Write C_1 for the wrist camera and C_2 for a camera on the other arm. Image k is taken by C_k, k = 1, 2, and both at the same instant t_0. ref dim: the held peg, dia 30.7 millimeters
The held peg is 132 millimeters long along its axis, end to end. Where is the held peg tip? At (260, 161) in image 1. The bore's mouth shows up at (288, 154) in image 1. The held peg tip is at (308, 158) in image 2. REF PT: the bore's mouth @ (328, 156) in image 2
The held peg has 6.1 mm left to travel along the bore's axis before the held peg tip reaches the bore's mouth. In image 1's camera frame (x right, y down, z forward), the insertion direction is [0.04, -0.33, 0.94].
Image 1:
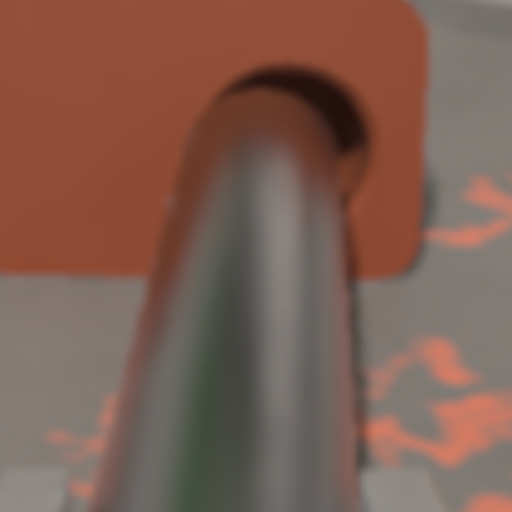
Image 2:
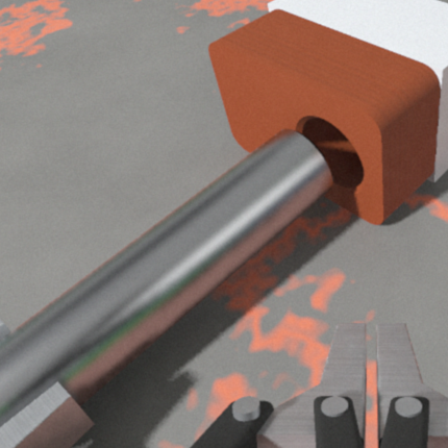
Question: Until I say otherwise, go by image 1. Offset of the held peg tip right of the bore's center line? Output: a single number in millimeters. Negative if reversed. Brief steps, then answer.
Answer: Tip at (260, 161), bore at (288, 154)
Gap along the axis ≈ 6.1 mm
Pushed straight in, it lands at (260, 152)
Its miss has a component of 27.6 px left
Scale that way ≈ 5.0 px/mm
Offset = 27.6 / 5.0 = 5.5 mm
Final answer: -5.5
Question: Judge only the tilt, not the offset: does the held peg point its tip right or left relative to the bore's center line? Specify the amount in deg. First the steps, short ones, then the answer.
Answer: Tip at (260, 161)
50 mm back along its center line: (248, 283)
If it were straight, that would be at (262, 261)
The difference has a component of 14.9 px left
At about 6.45 px/mm, that's 14.9 / 6.45 = 2.3 mm
Its tail end leans asin(2.3 / 50) = 3° that way, so its tip points right
Final answer: 3 deg right
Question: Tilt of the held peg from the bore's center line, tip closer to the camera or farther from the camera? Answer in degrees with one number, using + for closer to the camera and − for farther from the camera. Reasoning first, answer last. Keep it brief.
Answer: Tip at (260, 161)
50 mm back along its center line: (248, 283)
If it were straight, that would be at (262, 261)
The difference has a component of 21.5 px farther from the camera
At about 5.98 px/mm, that's 21.5 / 5.98 = 3.6 mm
Its tail end leans asin(3.6 / 50) = 4° that way, so its tip points closer to the camera
Final answer: 4
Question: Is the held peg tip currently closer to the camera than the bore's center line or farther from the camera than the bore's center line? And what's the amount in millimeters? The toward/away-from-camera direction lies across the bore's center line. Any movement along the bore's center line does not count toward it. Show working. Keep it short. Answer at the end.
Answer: Image 1: tip at (260, 161), bore at (288, 154)
Image 2: tip at (308, 158), bore at (328, 156)
Let g be the gap along the axis, d the offset away from image 1's camera, and s the offset to the right in image 1
s ≈ -5.5 mm
In image 1 it looks 0.8 mm out along the axis: 0.3 g + 0.95 d + 0.04 s = 0.8
In image 2 it looks 6.8 mm out along the axis: 0.86 g + 0.37 d - 0.36 s = 6.8
Solving: g = 6.0 mm, d = -0.8 mm
Final answer: 0.8 mm closer
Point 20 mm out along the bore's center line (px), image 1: (291, 187)
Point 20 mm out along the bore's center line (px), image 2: (293, 184)
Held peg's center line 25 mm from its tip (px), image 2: (261, 195)
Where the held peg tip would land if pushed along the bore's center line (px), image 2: (318, 150)
